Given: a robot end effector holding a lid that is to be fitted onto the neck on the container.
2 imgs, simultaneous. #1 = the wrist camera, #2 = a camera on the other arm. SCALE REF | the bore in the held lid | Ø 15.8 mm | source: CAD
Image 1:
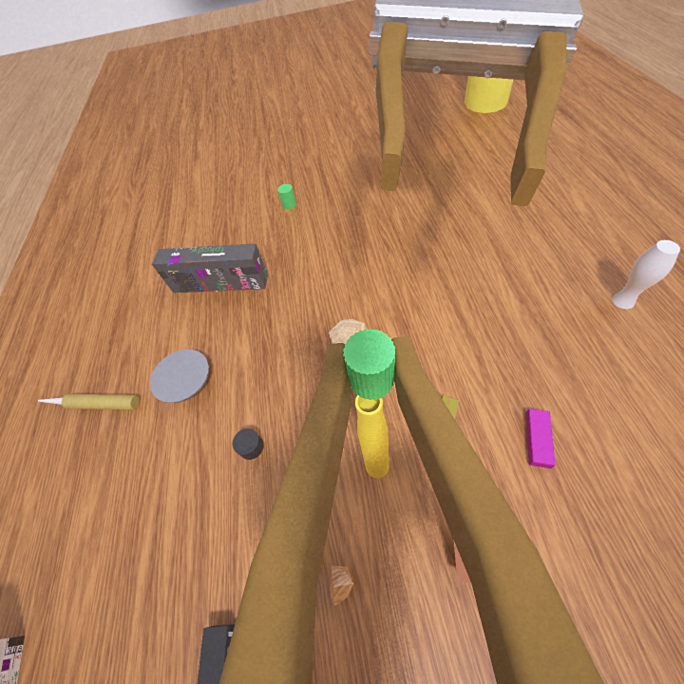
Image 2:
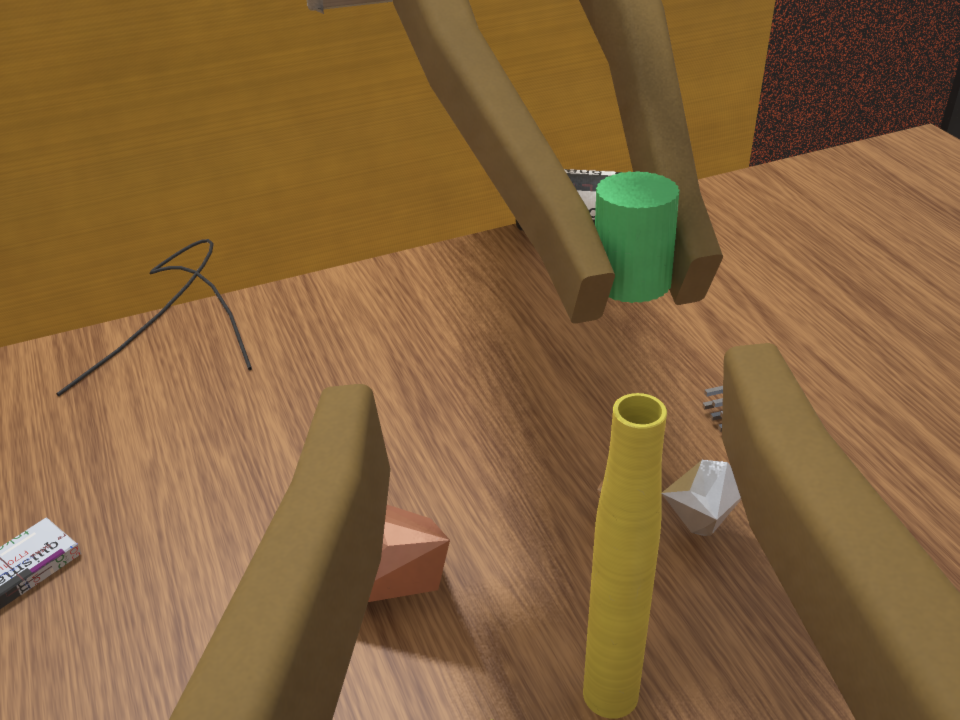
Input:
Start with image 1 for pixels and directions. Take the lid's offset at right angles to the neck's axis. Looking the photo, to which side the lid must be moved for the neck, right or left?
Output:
Left

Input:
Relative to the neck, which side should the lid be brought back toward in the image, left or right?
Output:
Left

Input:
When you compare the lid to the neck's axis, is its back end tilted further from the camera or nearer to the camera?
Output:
Nearer

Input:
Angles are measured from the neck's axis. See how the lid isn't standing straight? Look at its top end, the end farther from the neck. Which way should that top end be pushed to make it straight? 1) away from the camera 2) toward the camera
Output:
1

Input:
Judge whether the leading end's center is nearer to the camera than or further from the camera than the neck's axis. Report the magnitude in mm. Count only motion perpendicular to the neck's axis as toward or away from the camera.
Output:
Nearer, 6 mm

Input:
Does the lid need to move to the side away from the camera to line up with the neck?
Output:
Yes

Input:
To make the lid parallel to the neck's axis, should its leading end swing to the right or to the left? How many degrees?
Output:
0 degrees

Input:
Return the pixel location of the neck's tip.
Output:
(368, 401)

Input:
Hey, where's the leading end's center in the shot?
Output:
(371, 378)

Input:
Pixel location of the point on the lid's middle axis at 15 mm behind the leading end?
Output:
(370, 363)

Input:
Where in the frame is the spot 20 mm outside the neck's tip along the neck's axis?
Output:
(366, 385)

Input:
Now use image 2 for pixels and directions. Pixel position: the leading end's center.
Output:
(631, 282)

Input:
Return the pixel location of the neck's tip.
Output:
(640, 409)

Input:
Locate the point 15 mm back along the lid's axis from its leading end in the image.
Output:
(635, 229)

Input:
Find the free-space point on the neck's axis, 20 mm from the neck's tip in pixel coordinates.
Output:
(645, 351)

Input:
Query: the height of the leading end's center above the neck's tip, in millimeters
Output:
38 mm

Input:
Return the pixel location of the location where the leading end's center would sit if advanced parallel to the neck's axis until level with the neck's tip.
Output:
(621, 397)

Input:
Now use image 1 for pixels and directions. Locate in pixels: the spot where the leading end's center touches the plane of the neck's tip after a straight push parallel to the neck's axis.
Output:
(375, 412)
